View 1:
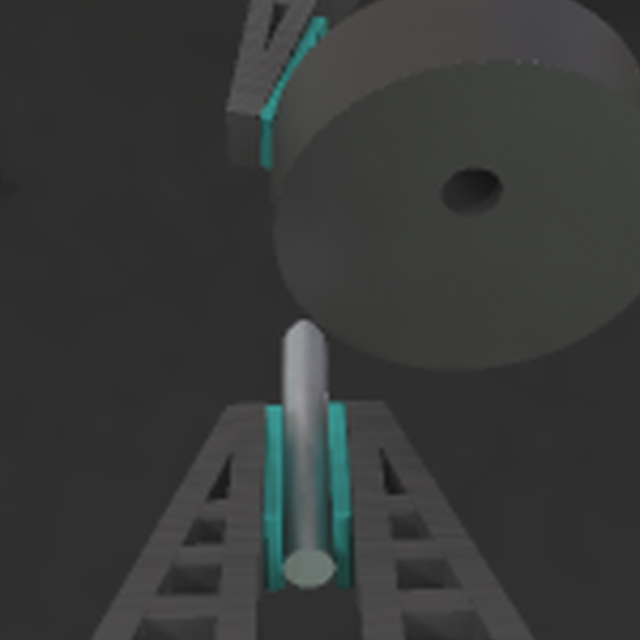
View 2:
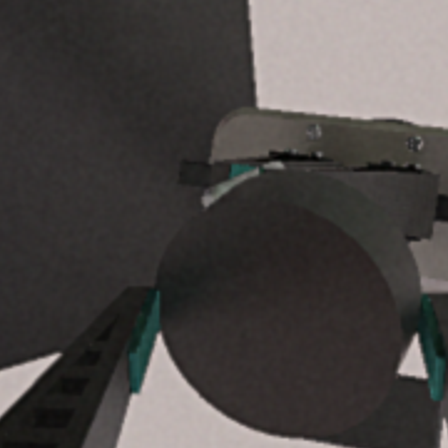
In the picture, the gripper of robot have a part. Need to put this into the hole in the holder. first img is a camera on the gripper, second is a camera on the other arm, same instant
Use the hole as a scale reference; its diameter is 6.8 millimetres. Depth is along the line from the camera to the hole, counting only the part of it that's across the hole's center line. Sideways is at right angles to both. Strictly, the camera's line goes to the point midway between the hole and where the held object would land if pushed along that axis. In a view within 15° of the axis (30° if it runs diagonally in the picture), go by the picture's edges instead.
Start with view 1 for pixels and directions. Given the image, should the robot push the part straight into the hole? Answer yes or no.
No. Swing the part's rear end 9° away from the camera, pivoting on its tip. Move the part 21.0 mm right and 16.9 mm toward the camera. Then slide it straight in.
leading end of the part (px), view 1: (304,328)
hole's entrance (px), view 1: (472,192)
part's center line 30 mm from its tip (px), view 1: (307,500)
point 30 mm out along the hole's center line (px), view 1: (511,391)
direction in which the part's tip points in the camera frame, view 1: [-0.01, -0.50, 0.87]
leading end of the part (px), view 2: (209,201)
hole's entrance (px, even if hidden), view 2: (298,309)
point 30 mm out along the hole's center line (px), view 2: (343,250)
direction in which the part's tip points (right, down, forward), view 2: [-0.30, 0.15, -0.94]
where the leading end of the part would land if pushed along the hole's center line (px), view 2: (206,203)
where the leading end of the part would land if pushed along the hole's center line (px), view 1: (303,322)
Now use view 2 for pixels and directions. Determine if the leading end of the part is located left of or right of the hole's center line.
left
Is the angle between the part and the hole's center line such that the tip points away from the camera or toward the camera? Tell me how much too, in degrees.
Hard to tell from this view: somewhere between 21° toward and 14° away. A closer look or another angle would help.
